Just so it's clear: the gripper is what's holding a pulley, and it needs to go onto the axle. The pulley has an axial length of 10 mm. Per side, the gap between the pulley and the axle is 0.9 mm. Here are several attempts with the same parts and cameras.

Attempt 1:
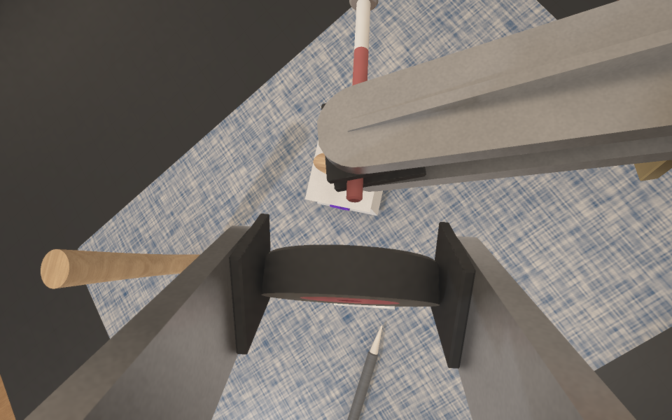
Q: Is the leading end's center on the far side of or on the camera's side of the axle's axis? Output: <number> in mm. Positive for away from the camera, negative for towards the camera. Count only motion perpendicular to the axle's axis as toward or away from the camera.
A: 0.0
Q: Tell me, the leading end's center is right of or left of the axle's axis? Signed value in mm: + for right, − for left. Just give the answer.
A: 0.0
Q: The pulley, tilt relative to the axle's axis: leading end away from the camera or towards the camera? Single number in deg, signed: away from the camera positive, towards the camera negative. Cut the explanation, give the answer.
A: 0.0
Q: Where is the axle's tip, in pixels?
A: [354, 200]
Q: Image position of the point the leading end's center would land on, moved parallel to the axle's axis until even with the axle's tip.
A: [354, 200]
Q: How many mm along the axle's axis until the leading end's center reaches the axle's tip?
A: 15.8 mm

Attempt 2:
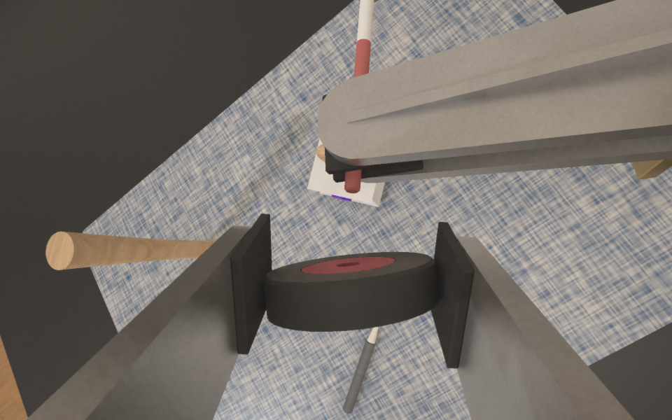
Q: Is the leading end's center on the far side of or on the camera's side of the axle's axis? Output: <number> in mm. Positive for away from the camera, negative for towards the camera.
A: -1.3
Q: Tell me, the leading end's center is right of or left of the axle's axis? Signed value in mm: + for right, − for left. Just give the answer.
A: 0.5
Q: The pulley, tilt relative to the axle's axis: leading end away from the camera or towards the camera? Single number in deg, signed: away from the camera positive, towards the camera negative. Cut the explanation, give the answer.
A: -15.0
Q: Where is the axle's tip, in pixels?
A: [352, 191]
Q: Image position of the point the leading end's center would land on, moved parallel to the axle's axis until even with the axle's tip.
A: [353, 190]
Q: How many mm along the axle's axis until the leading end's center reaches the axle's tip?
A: 19.7 mm

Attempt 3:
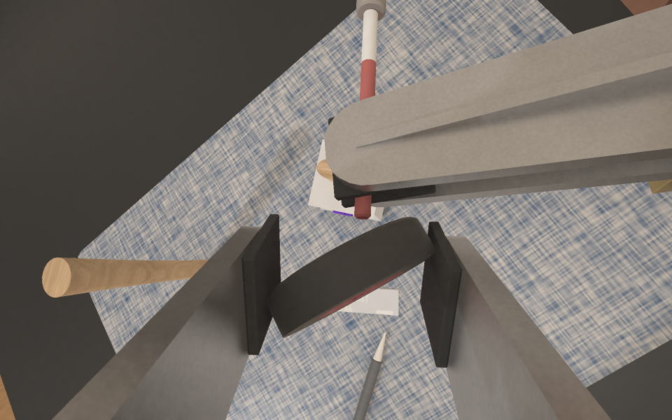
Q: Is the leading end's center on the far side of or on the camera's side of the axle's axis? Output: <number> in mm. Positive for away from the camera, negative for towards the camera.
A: 1.0
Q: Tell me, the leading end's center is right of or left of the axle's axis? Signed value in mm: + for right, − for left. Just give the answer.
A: -4.6
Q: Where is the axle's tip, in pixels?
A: [362, 217]
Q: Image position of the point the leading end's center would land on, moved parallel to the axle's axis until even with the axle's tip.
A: [344, 218]
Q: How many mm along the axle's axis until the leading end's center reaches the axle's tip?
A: 10.9 mm

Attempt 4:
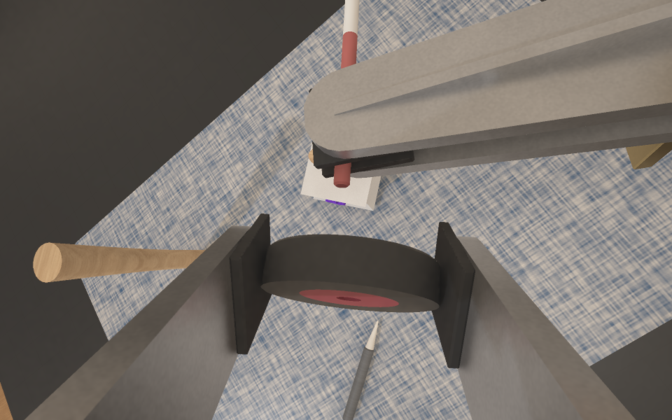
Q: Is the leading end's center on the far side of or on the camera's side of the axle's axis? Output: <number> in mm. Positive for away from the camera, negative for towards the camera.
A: 2.3
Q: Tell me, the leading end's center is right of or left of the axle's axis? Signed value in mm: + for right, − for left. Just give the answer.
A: 3.8
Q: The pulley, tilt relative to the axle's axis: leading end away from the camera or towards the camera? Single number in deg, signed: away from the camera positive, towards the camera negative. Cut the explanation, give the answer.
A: 4.6
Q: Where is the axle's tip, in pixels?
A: [341, 186]
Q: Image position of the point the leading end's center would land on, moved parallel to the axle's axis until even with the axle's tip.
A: [355, 189]
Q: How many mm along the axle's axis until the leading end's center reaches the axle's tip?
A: 18.6 mm

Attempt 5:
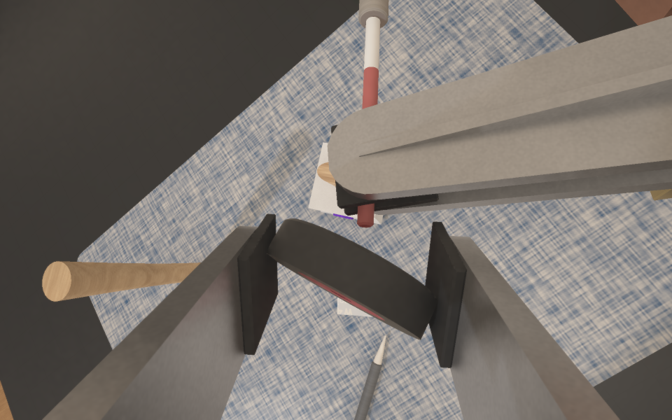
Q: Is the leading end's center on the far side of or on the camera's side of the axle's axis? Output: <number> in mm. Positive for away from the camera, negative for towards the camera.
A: 0.2
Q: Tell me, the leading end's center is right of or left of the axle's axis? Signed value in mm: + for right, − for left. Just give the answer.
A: -1.2
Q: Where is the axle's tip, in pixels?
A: [365, 226]
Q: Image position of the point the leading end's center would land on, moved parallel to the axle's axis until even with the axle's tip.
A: [360, 226]
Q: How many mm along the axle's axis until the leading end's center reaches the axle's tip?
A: 8.9 mm

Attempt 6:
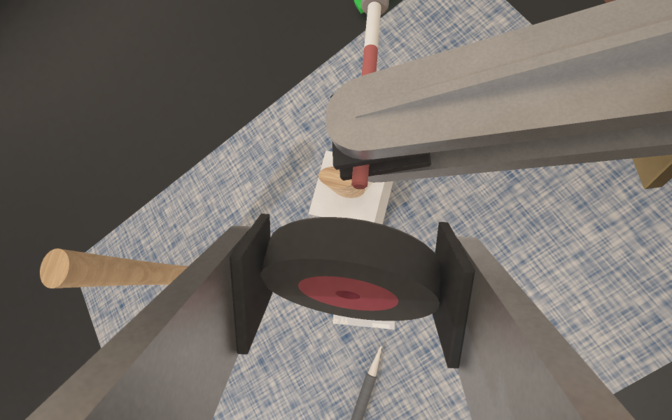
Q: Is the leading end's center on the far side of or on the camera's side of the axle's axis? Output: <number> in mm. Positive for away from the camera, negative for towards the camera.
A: 1.6
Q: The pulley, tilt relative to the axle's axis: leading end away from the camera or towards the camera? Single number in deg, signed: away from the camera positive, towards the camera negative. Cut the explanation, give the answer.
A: 8.6
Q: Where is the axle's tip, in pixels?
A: [359, 186]
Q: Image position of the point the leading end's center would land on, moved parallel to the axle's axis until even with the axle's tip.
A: [359, 189]
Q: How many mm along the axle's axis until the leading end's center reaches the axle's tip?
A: 18.7 mm

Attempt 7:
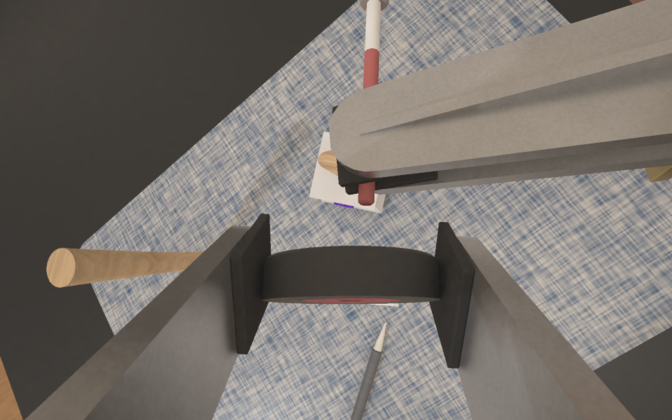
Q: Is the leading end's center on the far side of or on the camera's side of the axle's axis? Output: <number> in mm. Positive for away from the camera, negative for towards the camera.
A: -0.4
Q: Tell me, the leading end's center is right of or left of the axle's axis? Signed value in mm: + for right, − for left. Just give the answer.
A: -3.5
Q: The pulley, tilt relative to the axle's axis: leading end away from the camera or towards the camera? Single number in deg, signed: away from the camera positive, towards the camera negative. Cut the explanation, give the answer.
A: 0.5
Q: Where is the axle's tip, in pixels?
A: [366, 204]
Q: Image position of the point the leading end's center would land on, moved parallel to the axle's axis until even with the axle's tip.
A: [352, 203]
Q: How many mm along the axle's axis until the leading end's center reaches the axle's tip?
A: 15.1 mm

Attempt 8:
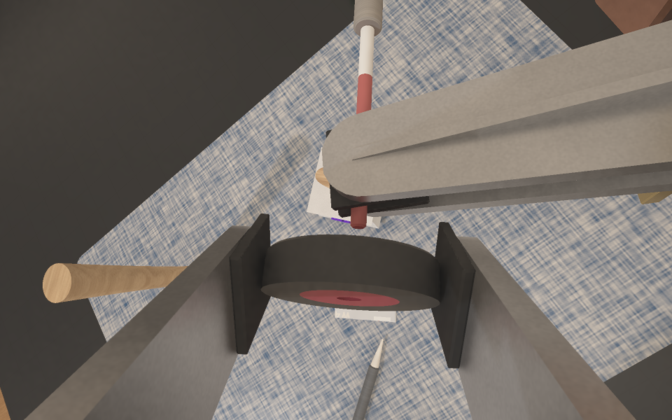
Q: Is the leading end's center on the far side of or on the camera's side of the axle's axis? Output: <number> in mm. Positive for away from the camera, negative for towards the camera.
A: -2.7
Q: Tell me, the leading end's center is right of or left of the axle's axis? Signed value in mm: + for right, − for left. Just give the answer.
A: -1.3
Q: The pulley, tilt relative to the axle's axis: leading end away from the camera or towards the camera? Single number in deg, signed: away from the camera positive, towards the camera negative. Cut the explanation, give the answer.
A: 4.1
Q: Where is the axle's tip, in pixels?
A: [358, 227]
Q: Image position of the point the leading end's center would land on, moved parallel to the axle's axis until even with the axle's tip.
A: [353, 224]
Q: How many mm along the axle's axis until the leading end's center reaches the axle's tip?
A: 9.0 mm
